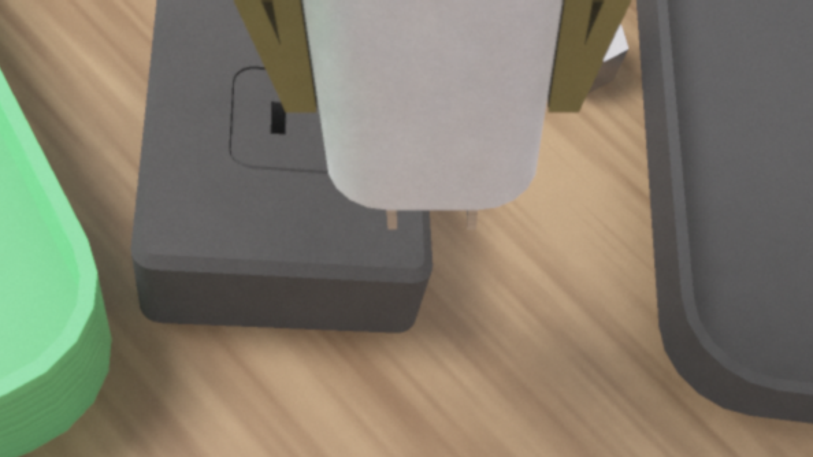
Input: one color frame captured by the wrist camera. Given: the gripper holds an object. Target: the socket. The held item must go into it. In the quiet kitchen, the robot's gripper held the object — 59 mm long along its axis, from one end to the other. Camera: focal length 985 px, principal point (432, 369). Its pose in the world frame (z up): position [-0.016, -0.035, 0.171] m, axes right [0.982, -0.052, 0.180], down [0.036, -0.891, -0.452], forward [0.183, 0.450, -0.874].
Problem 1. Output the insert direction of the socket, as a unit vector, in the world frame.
[0.00, 0.00, -1.00]

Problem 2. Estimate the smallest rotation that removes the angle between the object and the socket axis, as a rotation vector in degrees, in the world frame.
[0, 10, 0]

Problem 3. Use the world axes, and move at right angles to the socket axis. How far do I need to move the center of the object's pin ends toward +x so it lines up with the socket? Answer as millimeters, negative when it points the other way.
-18.3

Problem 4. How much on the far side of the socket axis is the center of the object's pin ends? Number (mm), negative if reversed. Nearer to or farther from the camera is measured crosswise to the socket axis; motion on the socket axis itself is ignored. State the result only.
-25.3

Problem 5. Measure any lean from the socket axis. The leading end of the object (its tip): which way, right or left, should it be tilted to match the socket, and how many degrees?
Left, 10°

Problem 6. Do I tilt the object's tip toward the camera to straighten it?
Yes.

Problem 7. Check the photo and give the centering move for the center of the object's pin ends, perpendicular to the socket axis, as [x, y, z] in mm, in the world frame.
[-18.3, 28.9, 0.0]

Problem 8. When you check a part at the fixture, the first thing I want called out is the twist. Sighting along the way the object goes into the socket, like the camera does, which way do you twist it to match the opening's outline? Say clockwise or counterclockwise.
counterclockwise

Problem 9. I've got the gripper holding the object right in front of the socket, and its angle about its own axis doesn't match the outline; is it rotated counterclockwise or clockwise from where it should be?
It's rotated 3° clockwise from where it should be.
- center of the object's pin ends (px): (432, 214)
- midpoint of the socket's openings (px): (313, 120)
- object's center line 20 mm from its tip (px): (432, 133)
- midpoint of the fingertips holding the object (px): (432, 95)
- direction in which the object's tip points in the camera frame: [0.00, 0.44, 0.90]

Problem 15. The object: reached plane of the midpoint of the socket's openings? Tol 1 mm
no
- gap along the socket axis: 13.0 mm
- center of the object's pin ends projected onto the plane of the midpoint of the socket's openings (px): (418, 258)
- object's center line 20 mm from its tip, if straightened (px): (456, 133)
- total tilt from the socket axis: 10°
